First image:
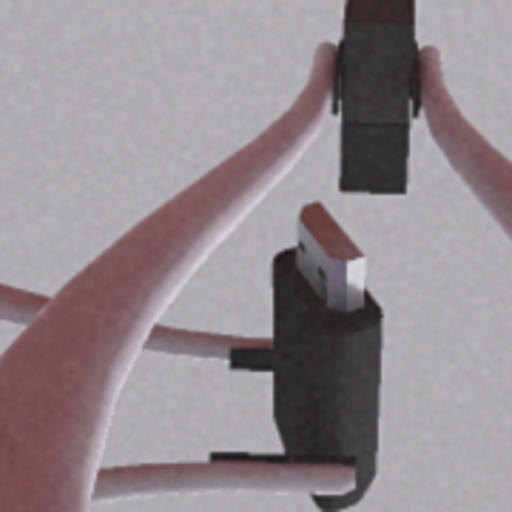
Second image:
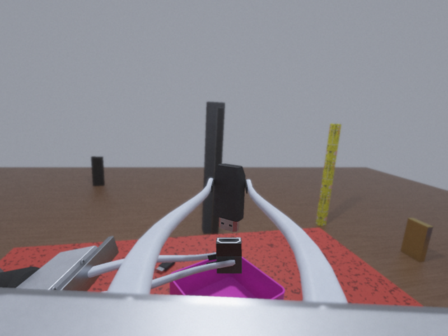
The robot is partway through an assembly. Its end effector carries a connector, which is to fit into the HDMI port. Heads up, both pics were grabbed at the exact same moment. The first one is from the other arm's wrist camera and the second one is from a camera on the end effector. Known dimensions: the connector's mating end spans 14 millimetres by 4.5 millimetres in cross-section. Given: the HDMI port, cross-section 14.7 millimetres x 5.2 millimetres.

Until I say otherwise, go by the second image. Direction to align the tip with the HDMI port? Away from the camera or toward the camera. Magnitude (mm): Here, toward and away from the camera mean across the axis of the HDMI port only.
away, 6.1 mm

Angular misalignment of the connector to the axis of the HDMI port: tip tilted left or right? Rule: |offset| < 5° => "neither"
neither

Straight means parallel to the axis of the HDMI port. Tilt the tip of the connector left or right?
Right

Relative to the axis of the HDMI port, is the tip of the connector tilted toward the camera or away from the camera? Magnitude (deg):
0°

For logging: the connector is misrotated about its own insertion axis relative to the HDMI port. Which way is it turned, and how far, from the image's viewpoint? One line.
clockwise 29 degrees

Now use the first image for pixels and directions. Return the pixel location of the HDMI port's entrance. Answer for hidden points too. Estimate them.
(374, 156)

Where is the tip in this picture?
(327, 230)

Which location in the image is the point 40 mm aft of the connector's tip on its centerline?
(323, 448)

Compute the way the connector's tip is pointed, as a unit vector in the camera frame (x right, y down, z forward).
[0.03, -0.91, -0.42]

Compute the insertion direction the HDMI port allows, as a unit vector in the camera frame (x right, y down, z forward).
[0.04, -0.93, -0.38]

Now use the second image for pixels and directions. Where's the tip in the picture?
(228, 229)

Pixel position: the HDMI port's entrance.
(228, 240)

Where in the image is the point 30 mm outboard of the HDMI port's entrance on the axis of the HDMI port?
(228, 200)

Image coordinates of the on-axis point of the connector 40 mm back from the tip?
(229, 172)

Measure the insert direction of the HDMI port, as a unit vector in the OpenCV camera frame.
[0.02, 0.98, 0.21]

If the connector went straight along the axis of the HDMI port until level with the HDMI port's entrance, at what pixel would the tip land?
(228, 244)

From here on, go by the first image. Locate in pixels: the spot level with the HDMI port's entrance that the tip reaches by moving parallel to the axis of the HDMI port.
(329, 155)
